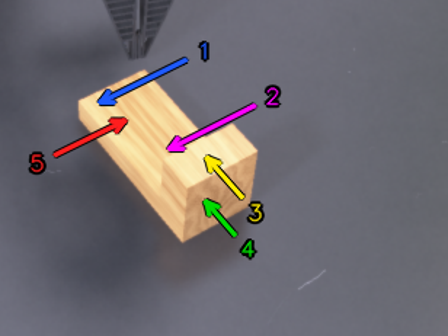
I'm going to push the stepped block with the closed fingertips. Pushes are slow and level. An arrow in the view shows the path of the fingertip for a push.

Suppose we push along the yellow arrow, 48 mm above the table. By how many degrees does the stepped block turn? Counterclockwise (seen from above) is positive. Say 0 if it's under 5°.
0
